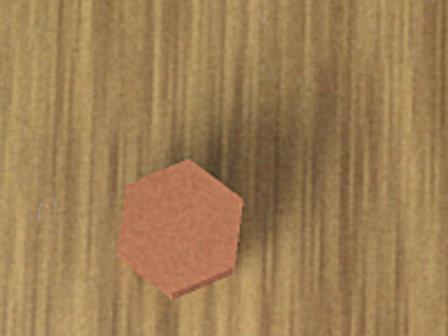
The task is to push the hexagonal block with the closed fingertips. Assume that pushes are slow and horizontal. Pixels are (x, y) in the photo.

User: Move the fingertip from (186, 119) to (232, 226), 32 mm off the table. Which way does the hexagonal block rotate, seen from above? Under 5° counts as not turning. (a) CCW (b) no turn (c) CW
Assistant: c
